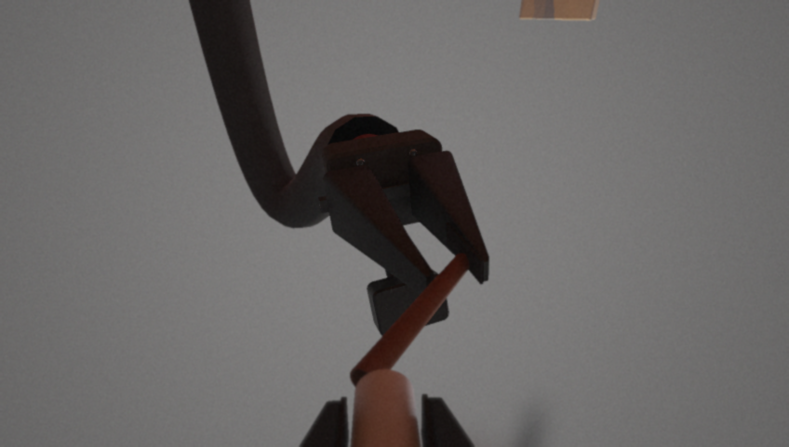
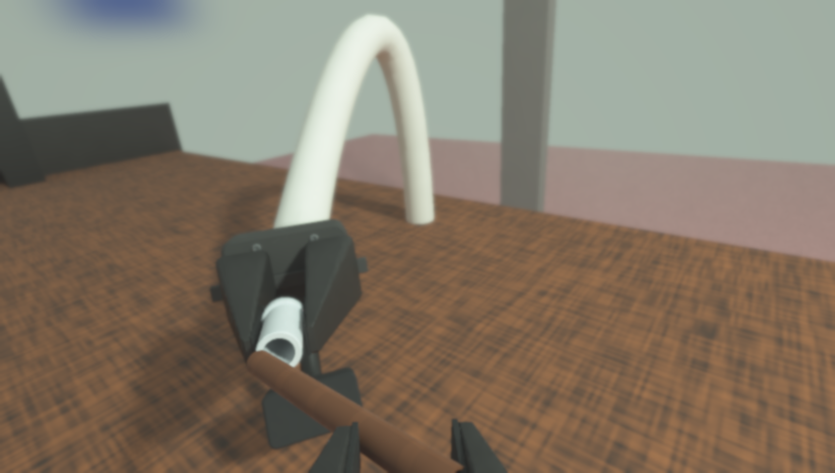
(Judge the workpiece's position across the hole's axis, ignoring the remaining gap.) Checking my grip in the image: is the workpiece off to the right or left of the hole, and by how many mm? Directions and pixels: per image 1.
Left, 5.9 mm

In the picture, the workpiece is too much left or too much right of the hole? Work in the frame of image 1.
Too much left

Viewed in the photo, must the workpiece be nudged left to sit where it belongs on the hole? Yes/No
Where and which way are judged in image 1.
No

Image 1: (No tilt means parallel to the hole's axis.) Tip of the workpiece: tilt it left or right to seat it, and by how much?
Right by 31°

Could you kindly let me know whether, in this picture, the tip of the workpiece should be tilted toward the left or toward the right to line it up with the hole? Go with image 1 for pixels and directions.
The tip should be tilted toward the right.

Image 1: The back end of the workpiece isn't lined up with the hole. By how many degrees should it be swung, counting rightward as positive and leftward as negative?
-31°

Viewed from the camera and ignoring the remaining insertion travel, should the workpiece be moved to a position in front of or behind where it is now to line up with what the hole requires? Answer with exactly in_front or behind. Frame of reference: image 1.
in_front

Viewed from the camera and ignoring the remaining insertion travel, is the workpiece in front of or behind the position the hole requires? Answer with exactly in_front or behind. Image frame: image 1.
behind

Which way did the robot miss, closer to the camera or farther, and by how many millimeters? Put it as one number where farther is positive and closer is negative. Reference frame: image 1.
+0.9 mm

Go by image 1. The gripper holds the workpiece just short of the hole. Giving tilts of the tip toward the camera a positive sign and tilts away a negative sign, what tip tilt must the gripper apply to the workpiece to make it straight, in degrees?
+3°

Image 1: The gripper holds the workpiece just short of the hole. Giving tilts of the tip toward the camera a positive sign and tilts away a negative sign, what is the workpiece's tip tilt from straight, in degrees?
-3°
